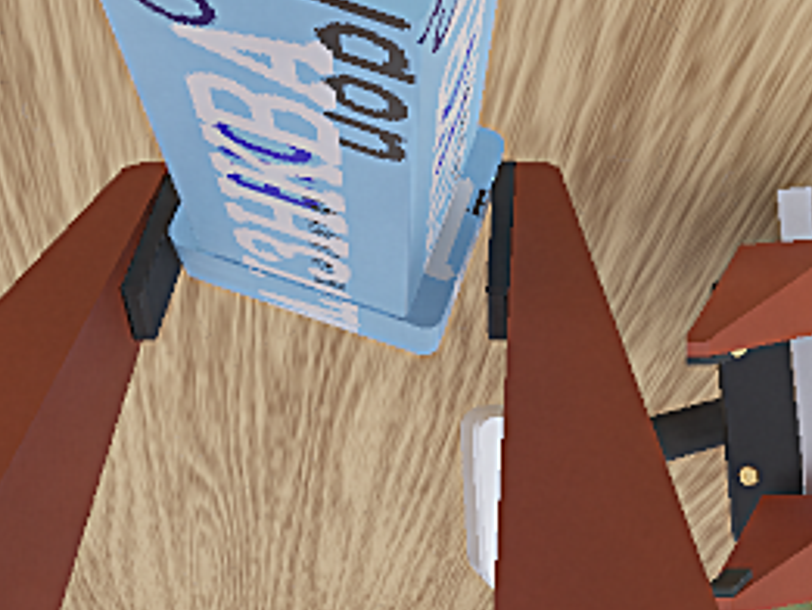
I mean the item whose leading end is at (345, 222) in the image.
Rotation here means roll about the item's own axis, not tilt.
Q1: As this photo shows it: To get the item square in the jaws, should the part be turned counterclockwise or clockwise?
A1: Counterclockwise
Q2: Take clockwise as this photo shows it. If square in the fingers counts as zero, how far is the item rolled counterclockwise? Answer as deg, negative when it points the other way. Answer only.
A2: -17
